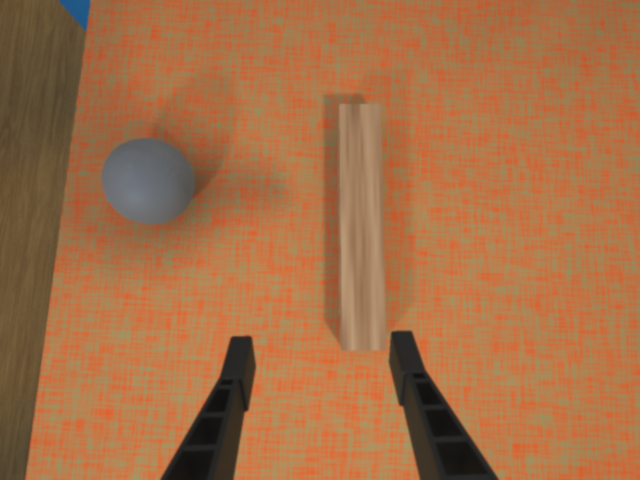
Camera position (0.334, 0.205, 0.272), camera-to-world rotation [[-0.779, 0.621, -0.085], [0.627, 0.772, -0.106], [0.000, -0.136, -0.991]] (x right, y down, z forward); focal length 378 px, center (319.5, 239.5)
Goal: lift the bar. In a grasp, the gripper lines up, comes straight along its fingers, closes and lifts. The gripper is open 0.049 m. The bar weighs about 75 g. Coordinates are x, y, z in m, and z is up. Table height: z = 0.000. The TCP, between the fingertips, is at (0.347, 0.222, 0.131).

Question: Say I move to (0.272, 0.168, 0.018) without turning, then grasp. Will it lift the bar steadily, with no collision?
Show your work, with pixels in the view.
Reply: Open fingertips: (321, 194) and (392, 191)
Their height above the table: 0.018 m
Way in: clear.
The fingers overlap it by 0.015 m from their tips.
Width at the pads: 0.027 m
Once gripped, the pads press on it head-on.
Weight: about 75 g
Center of mass: (359, 225)
The pads can hold that.
Answer: Yes.

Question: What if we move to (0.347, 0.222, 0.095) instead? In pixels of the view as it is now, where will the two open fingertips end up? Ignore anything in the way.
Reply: (268, 339) and (375, 335)

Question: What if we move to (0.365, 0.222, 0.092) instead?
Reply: (236, 365) and (343, 361)
